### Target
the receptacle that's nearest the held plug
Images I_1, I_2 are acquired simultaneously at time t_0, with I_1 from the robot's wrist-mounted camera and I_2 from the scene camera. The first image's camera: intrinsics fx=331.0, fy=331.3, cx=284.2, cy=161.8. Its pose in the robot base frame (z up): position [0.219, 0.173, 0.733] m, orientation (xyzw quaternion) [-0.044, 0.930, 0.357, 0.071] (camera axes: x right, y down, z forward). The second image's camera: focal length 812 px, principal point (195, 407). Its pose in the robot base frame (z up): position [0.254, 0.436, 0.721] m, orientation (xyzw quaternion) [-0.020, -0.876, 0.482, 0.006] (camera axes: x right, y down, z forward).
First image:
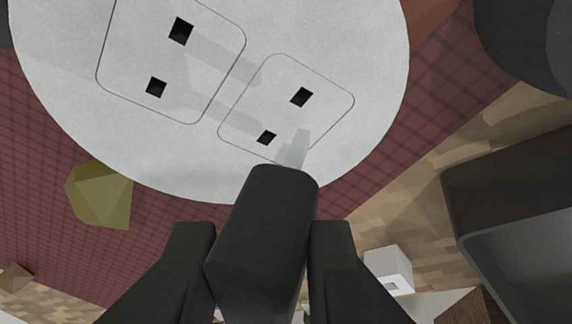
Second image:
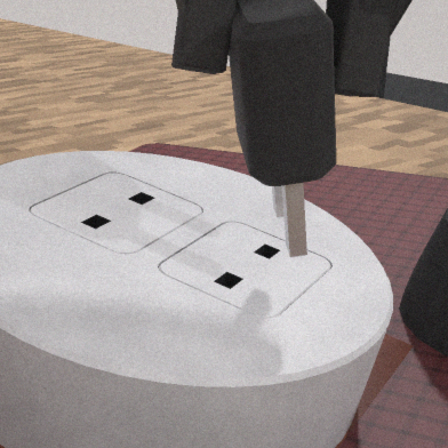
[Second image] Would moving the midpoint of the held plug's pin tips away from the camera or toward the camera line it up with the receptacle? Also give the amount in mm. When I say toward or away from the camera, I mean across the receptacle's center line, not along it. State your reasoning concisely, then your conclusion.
The second image: leading end at (289, 231), receptacle at (248, 265)
The first image: leading end at (302, 160), receptacle at (282, 118)
Let g be the gap along the axis, d the offset away from the second image's camera, and s the offset to the right in the second image
s ≈ 7.9 mm
In the second image it looks 10.2 mm out along the axis: 0.89 g + 0.46 d - 0.01 s = 10.2
In the first image it looks 13.8 mm out along the axis: 0.66 g - 0.73 d + 0.18 s = 13.8
Solving: g = 13.8 mm, d = -4.4 mm
So: away, 4.4 mm

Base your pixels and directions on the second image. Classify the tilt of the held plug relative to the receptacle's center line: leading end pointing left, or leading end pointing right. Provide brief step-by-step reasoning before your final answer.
Leading end at (289, 231)
50 mm back along its center line: (274, 9)
If it were straight, that would be at (347, 11)
The difference has a component of 71.6 px left
At about 4.84 px/mm, that's 71.6 / 4.84 = 14.8 mm
Its rear end leans asin(14.8 / 50) = 17° that way, so its leading end points right
So: right

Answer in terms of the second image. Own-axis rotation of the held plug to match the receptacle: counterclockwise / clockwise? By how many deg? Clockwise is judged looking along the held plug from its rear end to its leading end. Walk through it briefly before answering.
Across its leading end, its midline runs from (281, 232) to (297, 230)
Matched to the receptacle, that would run from (282, 230) to (296, 232)
So it's rolled about 34° counterclockwise
So: clockwise, 34 deg
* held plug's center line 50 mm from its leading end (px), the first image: (248, 308)
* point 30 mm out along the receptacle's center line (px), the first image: (283, 188)
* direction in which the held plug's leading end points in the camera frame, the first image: [0.29, -0.70, 0.66]
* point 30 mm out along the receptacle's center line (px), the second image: (275, 153)
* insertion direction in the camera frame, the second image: [-0.17, 0.77, 0.61]
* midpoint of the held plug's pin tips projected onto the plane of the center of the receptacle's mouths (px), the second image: (276, 280)
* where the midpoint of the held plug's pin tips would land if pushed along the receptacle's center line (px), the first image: (301, 131)

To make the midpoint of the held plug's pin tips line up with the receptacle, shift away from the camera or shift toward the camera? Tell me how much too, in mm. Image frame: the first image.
toward, 6.5 mm

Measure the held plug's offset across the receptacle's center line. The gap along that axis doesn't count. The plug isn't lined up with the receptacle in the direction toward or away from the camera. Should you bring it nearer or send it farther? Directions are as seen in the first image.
Nearer

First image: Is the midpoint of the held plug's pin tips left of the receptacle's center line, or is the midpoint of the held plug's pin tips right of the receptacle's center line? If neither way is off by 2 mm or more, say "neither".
right

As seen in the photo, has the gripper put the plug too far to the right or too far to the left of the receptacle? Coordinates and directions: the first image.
It has put it too far to the right.
